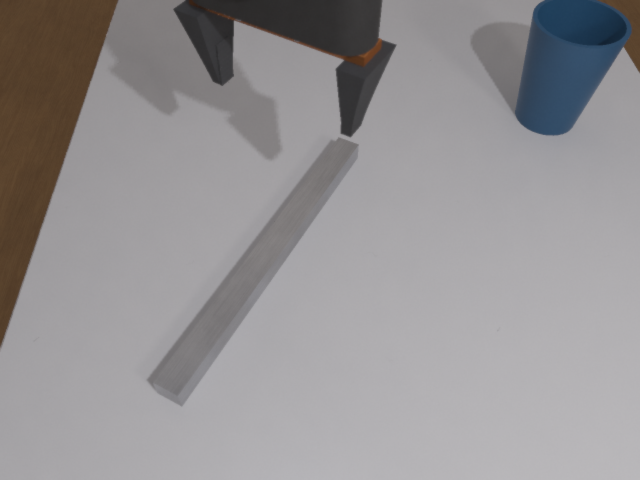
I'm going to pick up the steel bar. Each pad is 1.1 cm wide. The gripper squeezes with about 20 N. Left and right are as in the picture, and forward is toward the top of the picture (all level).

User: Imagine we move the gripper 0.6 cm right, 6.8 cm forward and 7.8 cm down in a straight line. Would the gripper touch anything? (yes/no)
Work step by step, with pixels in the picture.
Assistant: Path of the gripper's tip: (284, 103) to (300, 130)
Height above the table: 12.2 cm to 4.4 cm
Nothing is in the way.
Answer: no
